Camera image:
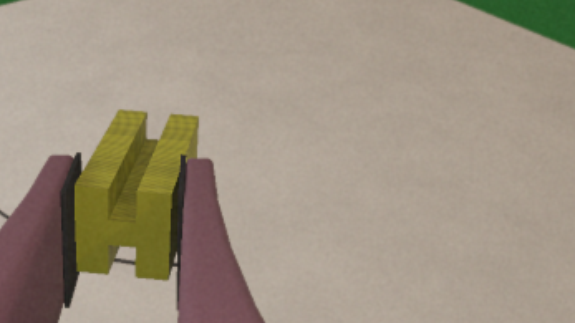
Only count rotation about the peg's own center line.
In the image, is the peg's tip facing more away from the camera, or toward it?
away

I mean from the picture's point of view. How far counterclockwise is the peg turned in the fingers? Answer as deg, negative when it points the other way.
-1
